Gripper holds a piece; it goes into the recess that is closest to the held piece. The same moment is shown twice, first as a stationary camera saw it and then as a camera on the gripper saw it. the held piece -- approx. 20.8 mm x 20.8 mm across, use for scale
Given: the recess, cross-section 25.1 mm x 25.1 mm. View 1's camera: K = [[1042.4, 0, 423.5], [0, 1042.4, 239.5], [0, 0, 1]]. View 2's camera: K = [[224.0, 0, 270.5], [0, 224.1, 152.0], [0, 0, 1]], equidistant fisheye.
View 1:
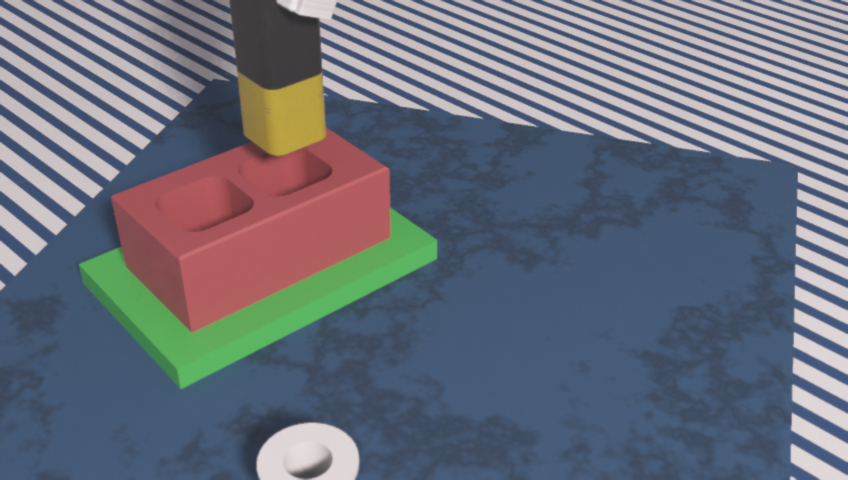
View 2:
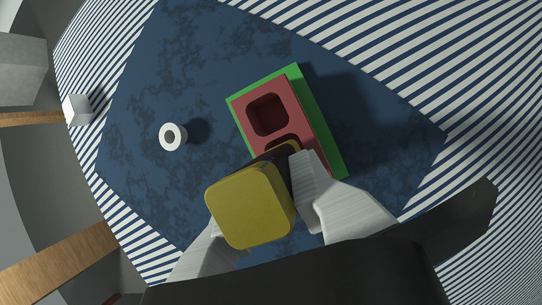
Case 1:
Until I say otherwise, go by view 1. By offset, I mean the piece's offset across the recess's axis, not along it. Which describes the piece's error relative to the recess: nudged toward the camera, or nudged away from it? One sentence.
It's nudged away from the camera.
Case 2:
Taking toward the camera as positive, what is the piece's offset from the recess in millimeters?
-1.9 mm
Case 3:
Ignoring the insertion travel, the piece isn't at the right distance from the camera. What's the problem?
It's too far from the camera.
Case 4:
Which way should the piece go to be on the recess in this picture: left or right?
left
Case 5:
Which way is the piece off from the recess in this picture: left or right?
right
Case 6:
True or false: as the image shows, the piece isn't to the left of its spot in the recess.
True
